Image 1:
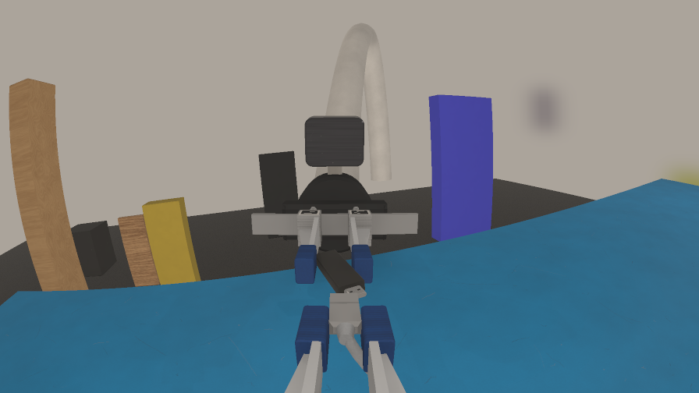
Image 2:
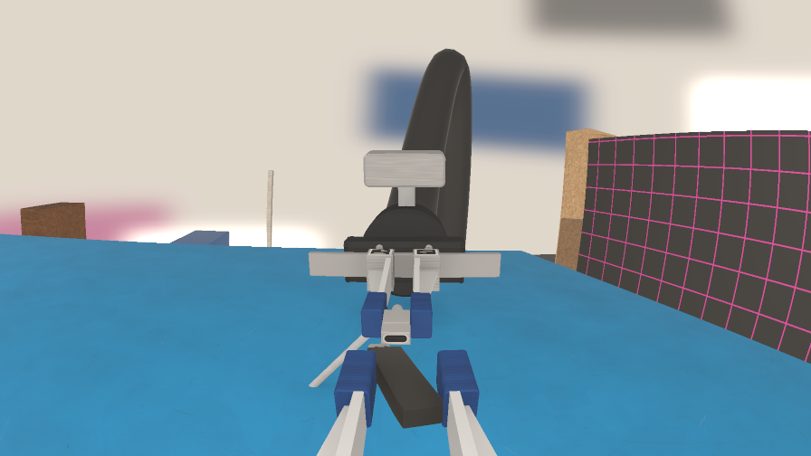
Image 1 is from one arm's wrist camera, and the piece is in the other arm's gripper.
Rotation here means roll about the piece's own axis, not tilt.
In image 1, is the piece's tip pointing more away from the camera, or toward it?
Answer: toward
